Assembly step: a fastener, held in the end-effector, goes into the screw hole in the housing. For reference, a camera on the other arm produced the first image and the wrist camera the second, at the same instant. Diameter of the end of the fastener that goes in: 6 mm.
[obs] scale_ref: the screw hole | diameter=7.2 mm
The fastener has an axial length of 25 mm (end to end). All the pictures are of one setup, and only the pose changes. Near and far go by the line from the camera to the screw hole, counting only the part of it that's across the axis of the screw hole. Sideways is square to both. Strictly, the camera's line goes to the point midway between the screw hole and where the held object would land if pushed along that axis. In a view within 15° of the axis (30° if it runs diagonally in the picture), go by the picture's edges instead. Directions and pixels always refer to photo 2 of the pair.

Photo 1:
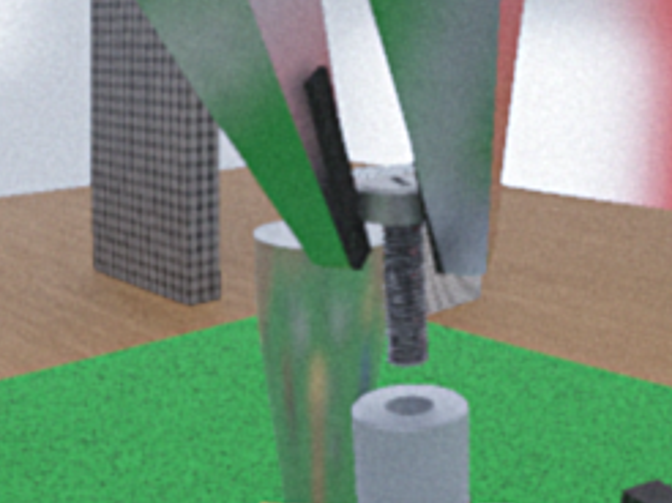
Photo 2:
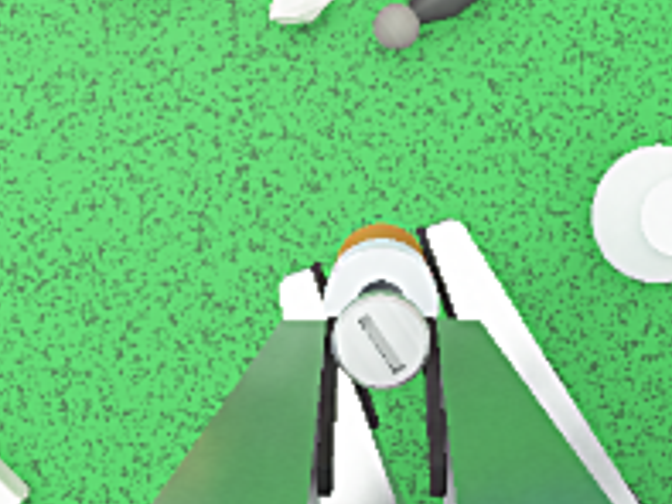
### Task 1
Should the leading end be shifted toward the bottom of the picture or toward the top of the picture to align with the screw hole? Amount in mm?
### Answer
0.0 mm
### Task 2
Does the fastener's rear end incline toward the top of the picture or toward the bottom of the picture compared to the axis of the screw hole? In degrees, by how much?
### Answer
0°
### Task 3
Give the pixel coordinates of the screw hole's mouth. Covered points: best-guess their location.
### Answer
[381, 304]

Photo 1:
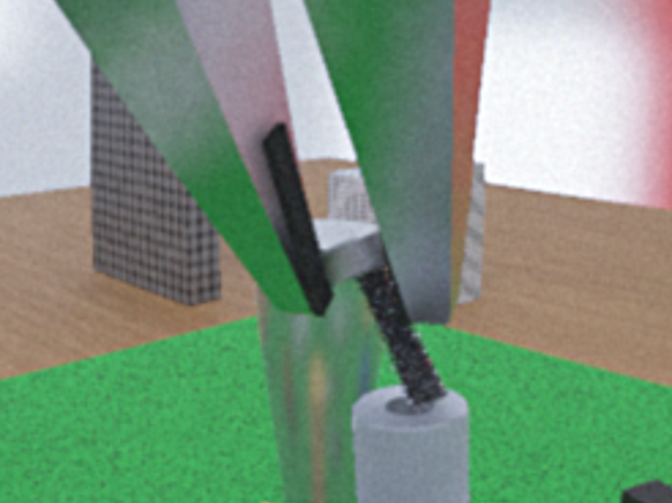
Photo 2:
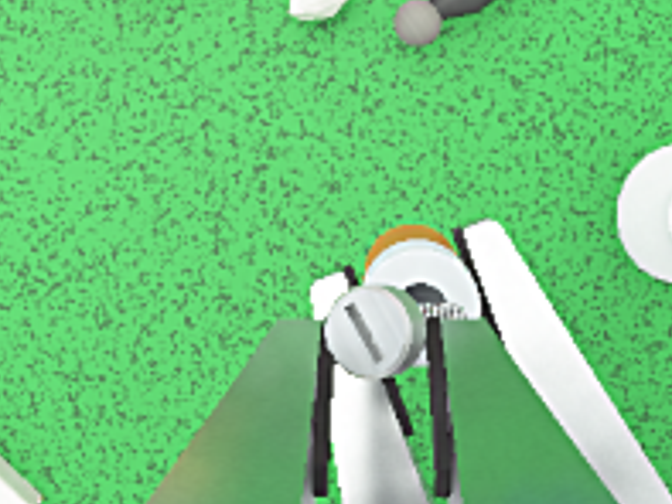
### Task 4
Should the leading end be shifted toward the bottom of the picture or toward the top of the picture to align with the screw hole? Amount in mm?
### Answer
1.8 mm up
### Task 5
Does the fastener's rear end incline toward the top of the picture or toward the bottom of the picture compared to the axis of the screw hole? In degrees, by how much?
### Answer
6° up
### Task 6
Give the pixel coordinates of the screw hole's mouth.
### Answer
[420, 308]

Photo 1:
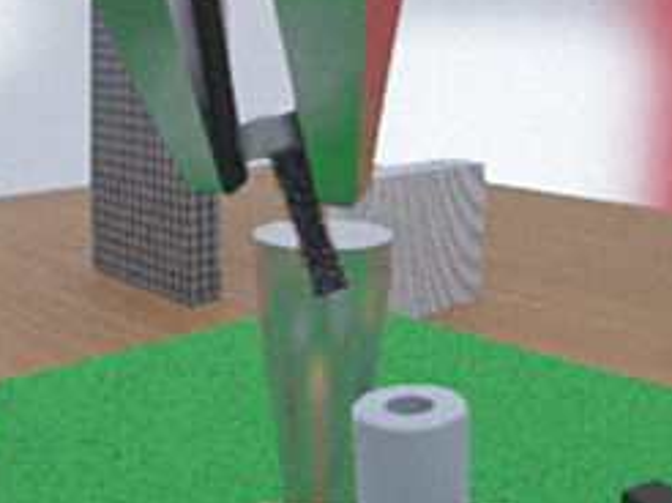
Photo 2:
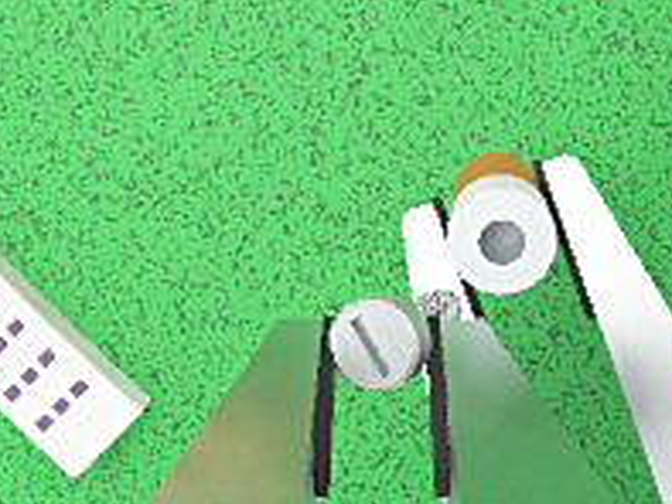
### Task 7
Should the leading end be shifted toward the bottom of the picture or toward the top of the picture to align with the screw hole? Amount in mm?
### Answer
5.7 mm up
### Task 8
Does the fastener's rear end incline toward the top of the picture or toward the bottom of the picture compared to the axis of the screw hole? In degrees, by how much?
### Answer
3° up
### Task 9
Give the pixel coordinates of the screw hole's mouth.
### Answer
[502, 242]

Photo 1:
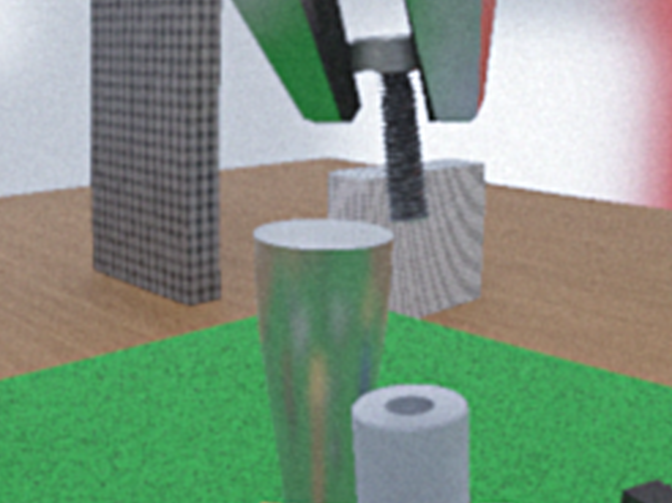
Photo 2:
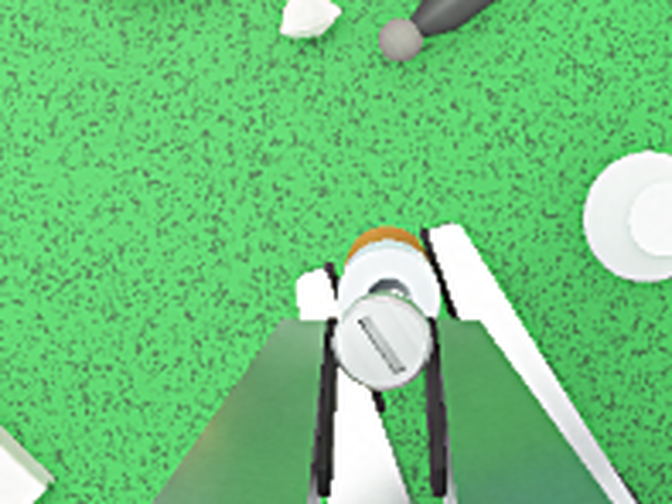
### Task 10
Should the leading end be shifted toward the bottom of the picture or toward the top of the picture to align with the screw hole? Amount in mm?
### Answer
2.3 mm down
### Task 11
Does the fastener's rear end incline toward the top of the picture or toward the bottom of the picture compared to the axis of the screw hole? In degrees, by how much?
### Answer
1° down
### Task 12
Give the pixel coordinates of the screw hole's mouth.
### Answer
[388, 299]

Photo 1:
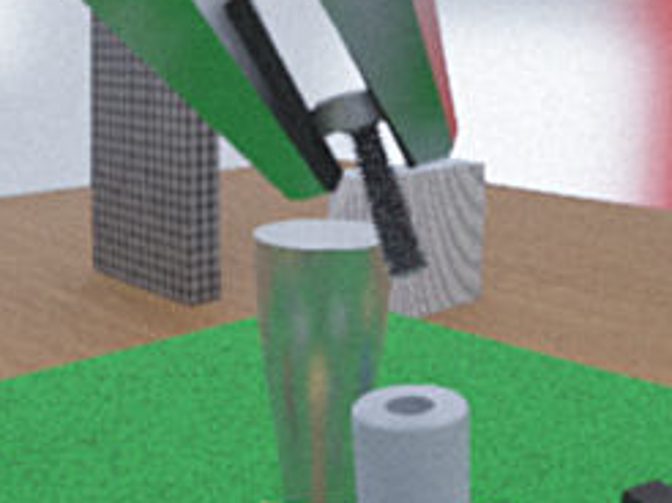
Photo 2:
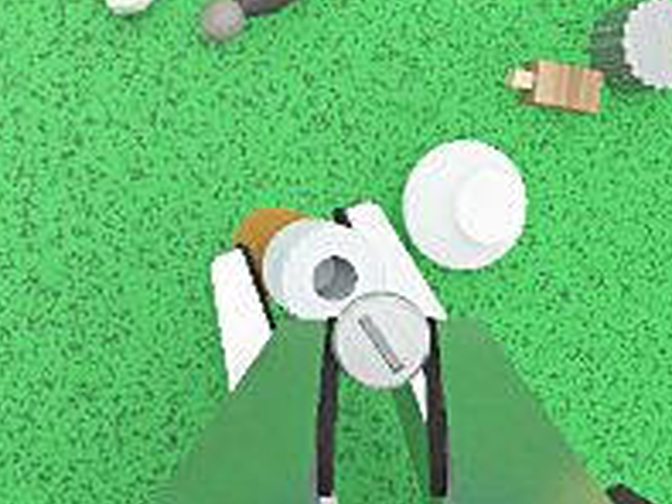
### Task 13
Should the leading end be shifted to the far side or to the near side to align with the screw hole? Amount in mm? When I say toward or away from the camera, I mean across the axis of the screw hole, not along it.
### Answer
2.3 mm to the near side
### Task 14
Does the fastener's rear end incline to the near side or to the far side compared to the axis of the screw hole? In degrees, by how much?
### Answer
15° to the near side
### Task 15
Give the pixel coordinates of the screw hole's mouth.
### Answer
[334, 279]
